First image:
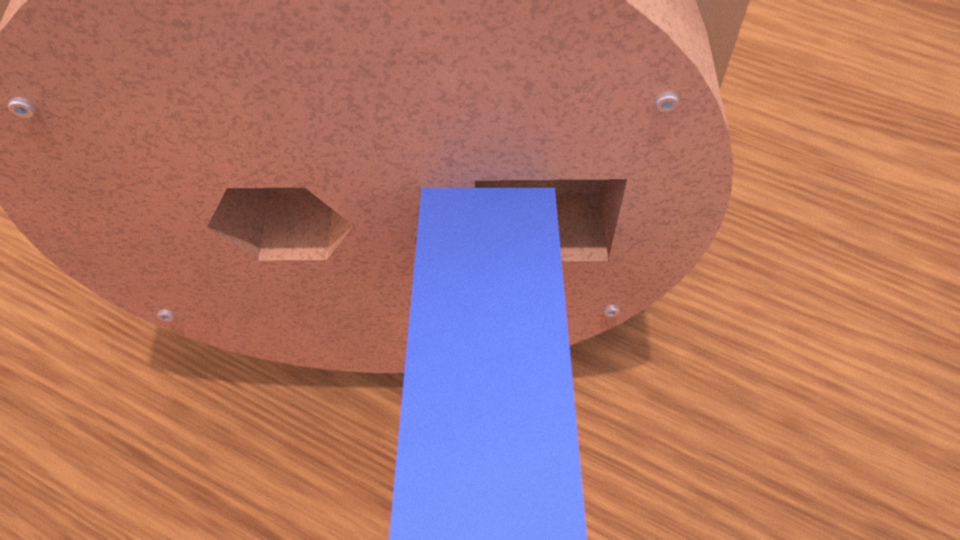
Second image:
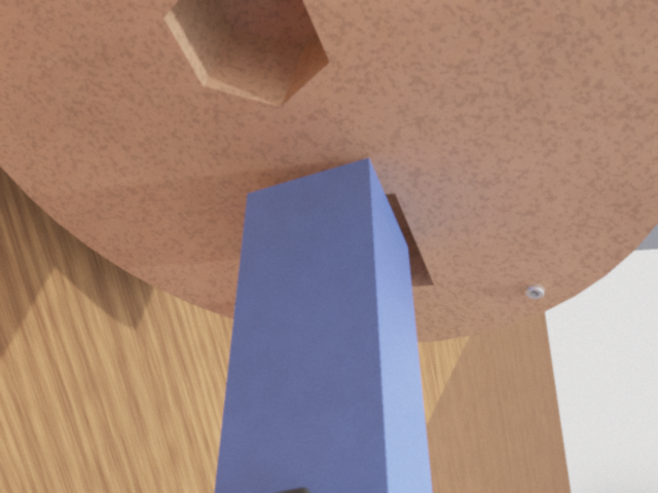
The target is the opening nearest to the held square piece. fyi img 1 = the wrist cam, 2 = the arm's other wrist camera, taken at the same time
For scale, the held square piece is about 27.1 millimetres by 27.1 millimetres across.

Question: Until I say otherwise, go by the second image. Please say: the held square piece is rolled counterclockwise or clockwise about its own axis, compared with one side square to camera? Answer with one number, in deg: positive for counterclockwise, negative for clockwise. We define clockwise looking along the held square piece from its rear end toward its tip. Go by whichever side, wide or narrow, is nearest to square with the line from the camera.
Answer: 21
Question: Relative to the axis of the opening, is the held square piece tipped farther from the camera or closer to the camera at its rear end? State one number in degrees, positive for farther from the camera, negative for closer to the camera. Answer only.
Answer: -8
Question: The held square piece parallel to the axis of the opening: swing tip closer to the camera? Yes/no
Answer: yes
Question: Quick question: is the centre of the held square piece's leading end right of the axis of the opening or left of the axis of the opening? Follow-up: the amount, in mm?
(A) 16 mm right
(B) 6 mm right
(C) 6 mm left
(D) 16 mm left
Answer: C
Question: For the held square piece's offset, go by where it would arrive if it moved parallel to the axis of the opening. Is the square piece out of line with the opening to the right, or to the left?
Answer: left
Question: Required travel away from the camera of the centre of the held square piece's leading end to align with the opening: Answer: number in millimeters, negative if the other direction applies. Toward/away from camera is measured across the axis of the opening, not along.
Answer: 11
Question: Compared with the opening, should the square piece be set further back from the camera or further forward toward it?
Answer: Further back
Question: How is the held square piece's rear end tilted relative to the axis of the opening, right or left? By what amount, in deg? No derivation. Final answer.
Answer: 11° right
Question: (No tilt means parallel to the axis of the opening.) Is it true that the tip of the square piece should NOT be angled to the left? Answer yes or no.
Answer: yes
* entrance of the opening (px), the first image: (546, 223)
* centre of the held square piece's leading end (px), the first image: (488, 237)
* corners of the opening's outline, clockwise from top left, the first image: (474, 180), (627, 179), (608, 260), (476, 262)
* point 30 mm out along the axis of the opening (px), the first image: (553, 347)
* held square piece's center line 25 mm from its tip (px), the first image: (488, 324)
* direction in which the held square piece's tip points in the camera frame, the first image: [0.00, -0.70, 0.72]
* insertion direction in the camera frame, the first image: [-0.01, -0.85, 0.53]
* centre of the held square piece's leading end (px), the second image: (330, 221)
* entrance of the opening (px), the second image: (352, 247)
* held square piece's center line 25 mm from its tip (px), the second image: (330, 307)
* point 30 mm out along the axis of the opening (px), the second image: (323, 355)
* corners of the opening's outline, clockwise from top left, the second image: (266, 207), (395, 193), (434, 285), (316, 292)
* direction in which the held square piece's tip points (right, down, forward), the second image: [0.00, -0.70, 0.72]
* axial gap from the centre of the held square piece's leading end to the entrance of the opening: 4 mm
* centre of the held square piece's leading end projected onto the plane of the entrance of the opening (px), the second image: (333, 209)
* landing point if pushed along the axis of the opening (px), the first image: (488, 223)
